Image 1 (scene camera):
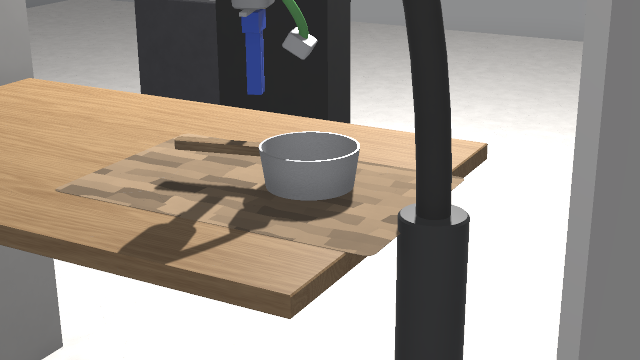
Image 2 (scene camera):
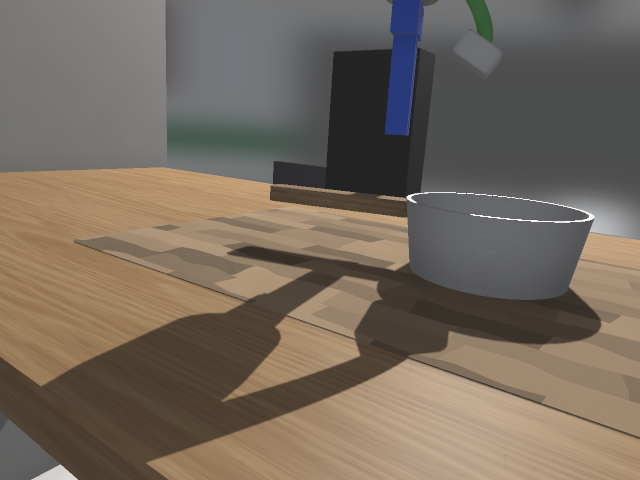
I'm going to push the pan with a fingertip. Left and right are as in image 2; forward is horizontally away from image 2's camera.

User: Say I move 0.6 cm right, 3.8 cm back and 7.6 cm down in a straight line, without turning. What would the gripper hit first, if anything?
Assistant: Nothing
